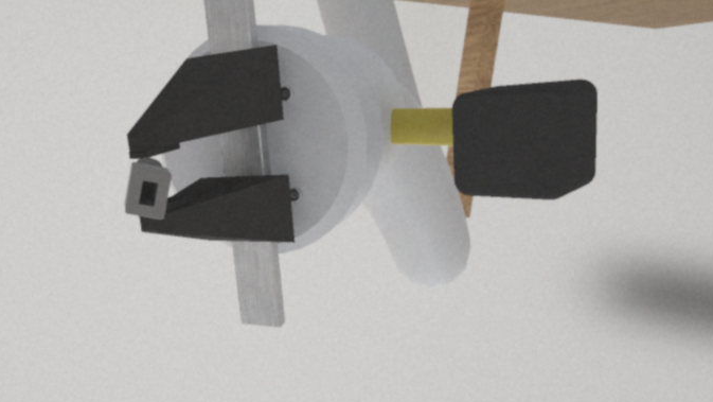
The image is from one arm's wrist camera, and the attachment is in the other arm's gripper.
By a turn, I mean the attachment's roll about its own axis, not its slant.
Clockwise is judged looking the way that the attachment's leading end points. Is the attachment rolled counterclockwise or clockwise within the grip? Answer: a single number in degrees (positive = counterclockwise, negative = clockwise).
18
